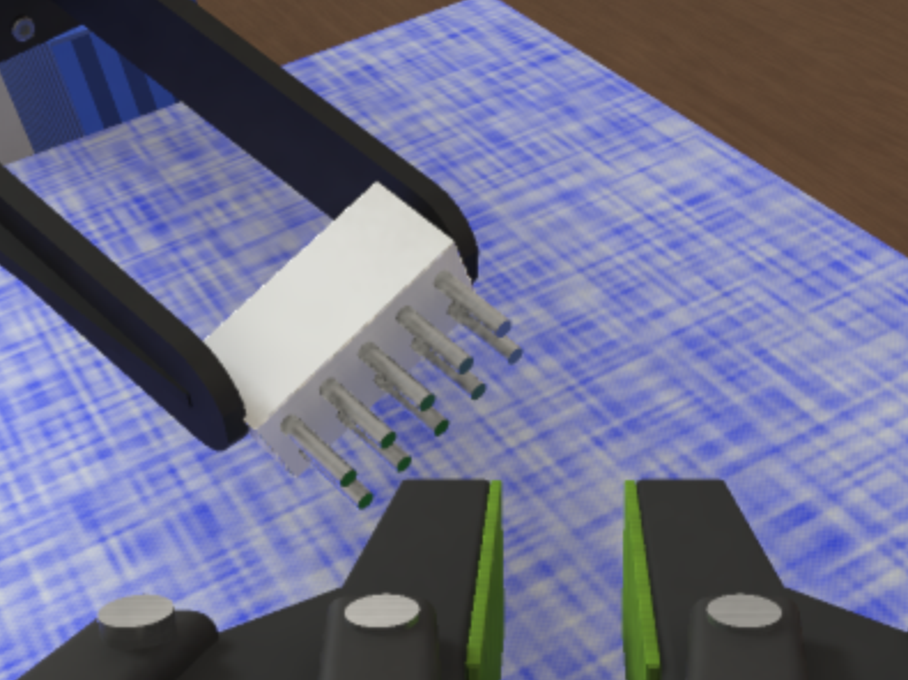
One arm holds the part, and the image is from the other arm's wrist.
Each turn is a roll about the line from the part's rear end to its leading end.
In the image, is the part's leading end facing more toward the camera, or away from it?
toward
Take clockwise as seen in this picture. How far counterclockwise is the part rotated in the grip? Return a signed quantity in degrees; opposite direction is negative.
18
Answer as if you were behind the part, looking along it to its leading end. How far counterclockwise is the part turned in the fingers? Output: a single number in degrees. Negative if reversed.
-18
